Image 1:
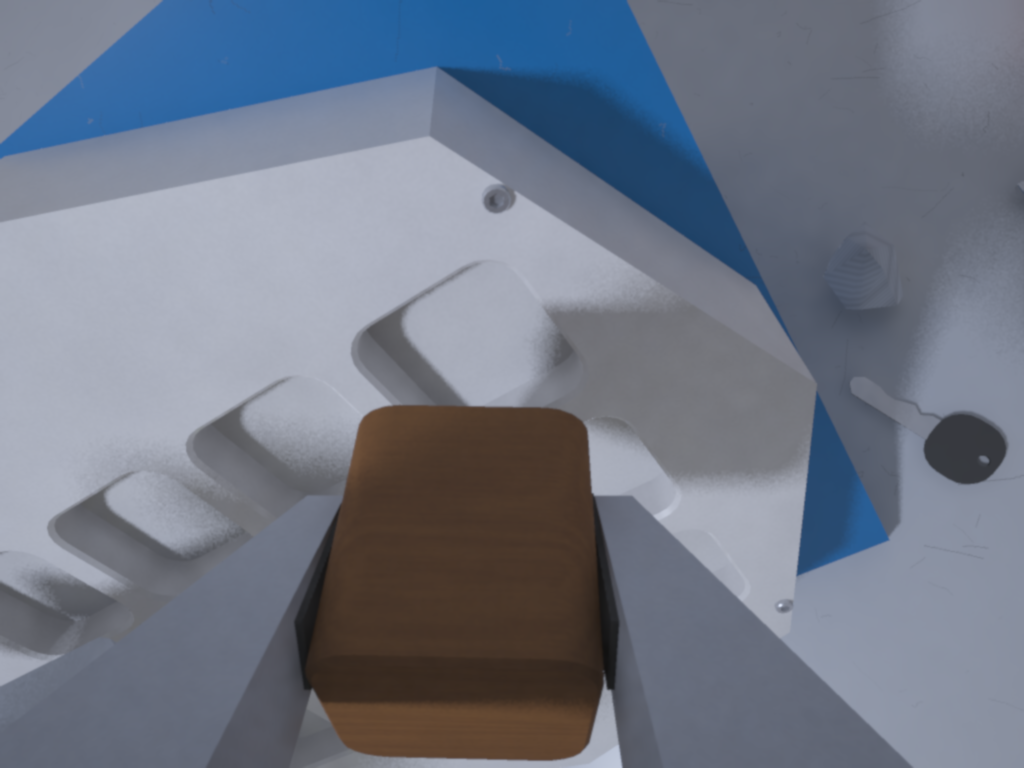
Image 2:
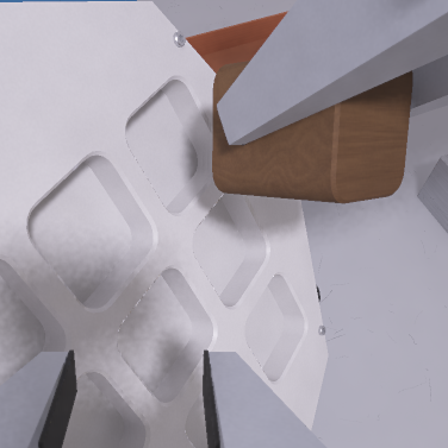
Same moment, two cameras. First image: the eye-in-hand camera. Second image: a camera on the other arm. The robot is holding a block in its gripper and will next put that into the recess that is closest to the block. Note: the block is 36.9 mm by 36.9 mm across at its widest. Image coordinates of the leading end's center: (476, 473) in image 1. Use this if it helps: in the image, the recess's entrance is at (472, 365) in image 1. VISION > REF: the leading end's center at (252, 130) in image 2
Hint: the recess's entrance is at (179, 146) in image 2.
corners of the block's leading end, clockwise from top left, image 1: (359, 404), (585, 408), (571, 529), (387, 525)
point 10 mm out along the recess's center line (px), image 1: (473, 395)
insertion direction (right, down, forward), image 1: [-0.05, -0.62, 0.78]
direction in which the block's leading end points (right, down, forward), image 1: [0.02, -0.73, 0.68]
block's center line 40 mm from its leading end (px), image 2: (374, 127)
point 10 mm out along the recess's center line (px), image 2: (200, 141)
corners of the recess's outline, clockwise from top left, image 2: (120, 128), (181, 70), (227, 160), (176, 221)
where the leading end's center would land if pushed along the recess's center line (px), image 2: (179, 146)
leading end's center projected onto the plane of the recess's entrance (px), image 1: (474, 365)
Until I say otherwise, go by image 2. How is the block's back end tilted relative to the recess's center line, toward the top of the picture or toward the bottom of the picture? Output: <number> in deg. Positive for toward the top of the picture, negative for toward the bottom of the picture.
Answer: -8
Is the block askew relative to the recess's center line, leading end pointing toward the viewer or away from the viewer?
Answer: away
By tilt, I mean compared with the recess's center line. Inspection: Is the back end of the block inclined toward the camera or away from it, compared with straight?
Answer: The back end is inclined 5° toward the camera.
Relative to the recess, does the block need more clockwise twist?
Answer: No.
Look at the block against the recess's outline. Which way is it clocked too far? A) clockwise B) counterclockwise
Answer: A
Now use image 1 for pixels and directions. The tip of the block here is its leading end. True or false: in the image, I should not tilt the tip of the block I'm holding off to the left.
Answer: False
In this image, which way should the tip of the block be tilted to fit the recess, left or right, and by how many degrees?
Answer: Left, 4 degrees
